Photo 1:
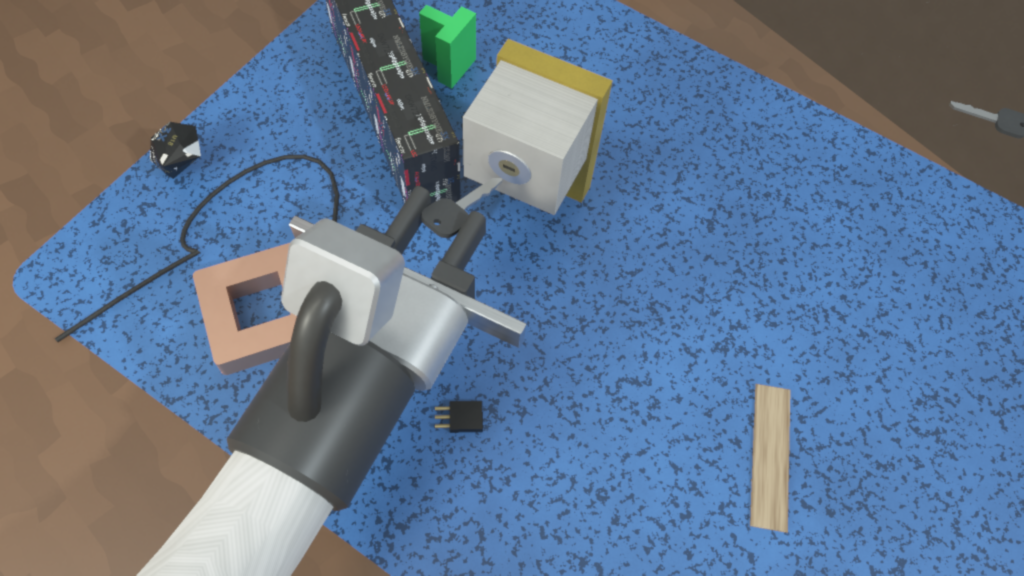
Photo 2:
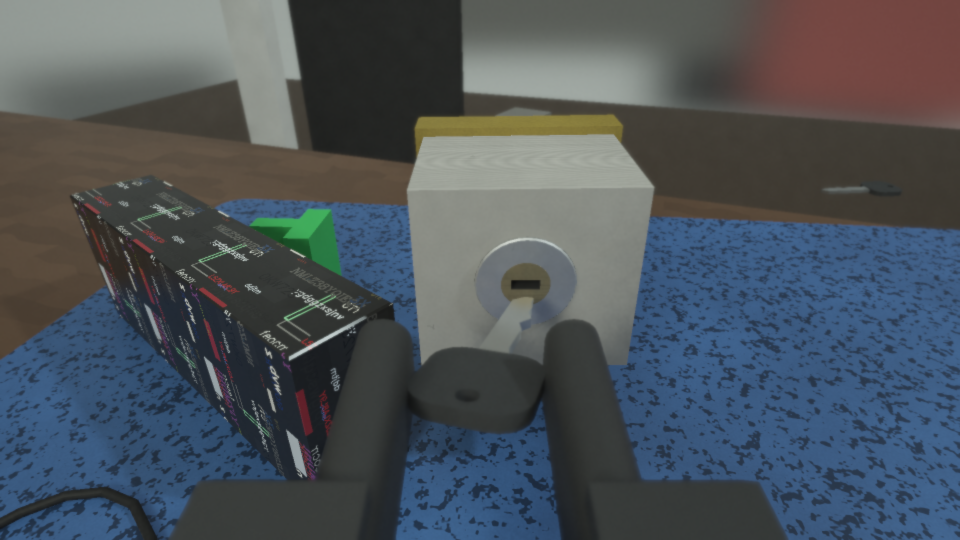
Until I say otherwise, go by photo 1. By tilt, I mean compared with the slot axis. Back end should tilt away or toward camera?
away
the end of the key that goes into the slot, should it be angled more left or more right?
left
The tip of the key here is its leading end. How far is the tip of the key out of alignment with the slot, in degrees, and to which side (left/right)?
19.2 degrees, right
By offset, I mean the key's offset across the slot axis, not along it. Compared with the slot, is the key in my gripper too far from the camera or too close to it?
It's too close to the camera.
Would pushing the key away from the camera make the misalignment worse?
No
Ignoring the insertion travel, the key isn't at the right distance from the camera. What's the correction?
Move it farther from the camera.
